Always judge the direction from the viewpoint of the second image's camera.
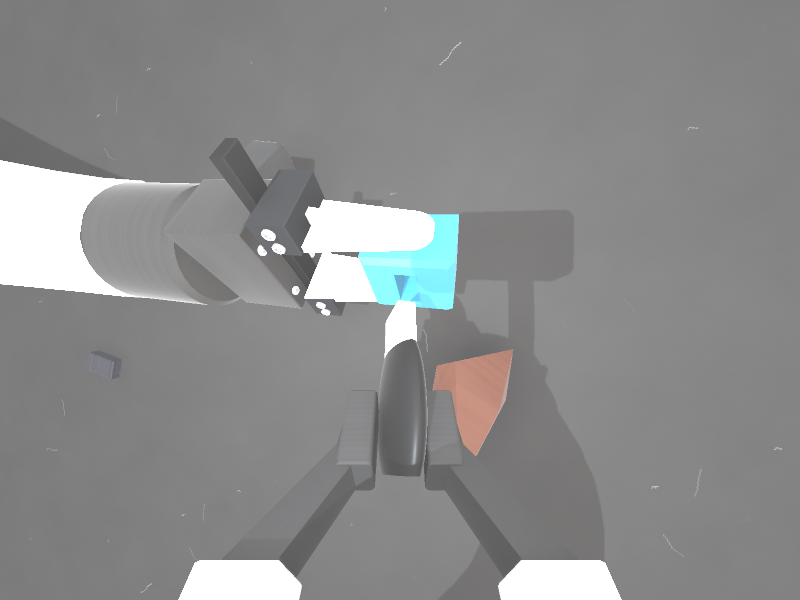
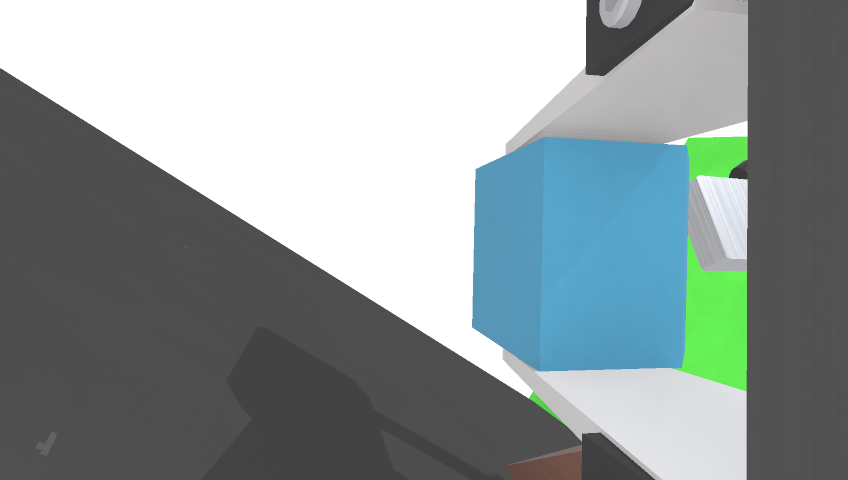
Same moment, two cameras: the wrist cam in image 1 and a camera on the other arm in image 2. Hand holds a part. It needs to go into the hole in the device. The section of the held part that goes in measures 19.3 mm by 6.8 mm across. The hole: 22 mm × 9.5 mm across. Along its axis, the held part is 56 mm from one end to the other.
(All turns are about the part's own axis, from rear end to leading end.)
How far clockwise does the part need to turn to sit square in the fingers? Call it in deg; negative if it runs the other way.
+17
